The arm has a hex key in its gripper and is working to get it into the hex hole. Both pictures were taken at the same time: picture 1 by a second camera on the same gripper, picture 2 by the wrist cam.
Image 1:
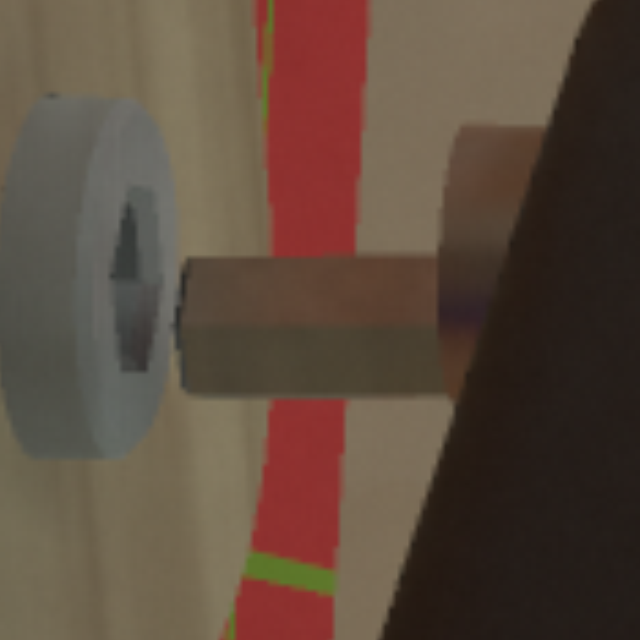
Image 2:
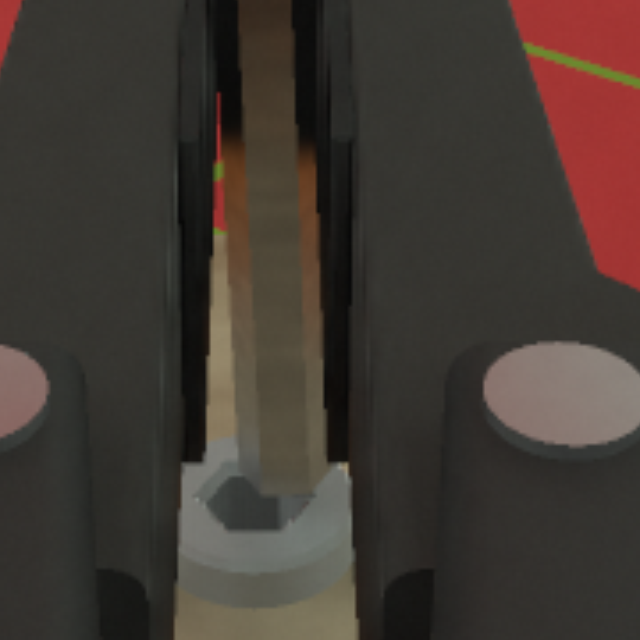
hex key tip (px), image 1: x=191, y=327
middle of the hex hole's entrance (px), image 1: x=137, y=279
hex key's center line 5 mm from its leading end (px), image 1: x=360, y=327
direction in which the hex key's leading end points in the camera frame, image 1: [-1.00, 0.00, 0.00]
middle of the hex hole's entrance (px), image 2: x=254, y=495
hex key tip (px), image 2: x=285, y=472
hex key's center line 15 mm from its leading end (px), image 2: x=275, y=223
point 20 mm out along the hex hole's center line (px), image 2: x=253, y=160
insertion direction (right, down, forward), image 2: [0.00, 0.89, 0.46]
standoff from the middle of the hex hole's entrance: 1 mm
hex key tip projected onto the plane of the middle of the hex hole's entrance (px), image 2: x=285, y=494
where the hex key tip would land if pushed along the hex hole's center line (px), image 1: x=142, y=326

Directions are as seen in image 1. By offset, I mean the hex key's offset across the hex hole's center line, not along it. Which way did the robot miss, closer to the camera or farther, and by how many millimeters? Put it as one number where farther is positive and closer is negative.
+1 mm

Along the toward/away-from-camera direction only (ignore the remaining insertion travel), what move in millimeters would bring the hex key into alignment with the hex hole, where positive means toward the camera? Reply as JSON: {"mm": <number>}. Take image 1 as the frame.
{"mm": 1}

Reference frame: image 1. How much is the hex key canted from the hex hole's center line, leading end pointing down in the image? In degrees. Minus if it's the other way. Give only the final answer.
2.0

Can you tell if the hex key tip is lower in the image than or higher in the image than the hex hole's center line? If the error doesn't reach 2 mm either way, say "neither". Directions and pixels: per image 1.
neither

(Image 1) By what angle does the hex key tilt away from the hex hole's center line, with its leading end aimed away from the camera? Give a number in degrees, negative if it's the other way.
0.9

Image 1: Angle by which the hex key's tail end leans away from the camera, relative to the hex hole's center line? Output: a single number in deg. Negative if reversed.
-0.9
